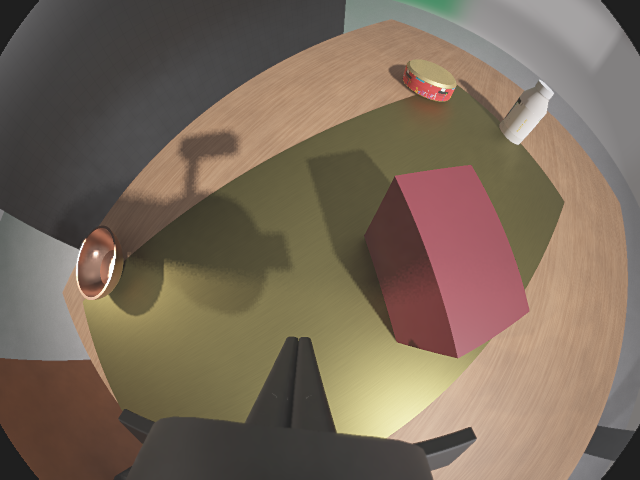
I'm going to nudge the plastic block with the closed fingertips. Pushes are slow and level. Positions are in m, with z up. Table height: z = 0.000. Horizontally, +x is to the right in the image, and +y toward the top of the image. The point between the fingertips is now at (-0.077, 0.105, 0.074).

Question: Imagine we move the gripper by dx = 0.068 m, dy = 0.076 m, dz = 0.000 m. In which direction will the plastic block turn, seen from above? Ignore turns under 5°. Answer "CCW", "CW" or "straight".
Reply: CW
